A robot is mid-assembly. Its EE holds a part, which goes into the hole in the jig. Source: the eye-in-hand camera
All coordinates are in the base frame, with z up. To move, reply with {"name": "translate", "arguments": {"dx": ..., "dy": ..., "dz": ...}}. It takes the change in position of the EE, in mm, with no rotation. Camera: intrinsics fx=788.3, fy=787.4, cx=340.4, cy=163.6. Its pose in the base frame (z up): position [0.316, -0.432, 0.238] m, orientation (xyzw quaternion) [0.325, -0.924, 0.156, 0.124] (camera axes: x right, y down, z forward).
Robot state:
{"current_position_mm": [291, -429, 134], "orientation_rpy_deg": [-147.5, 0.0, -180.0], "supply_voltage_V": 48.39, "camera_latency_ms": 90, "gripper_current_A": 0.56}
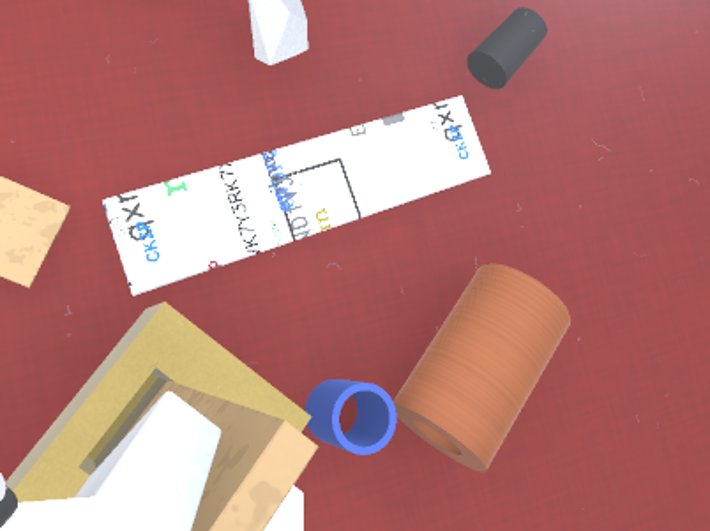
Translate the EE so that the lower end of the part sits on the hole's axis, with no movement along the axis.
{"name": "translate", "arguments": {"dx": 0, "dy": -1, "dz": 0}}
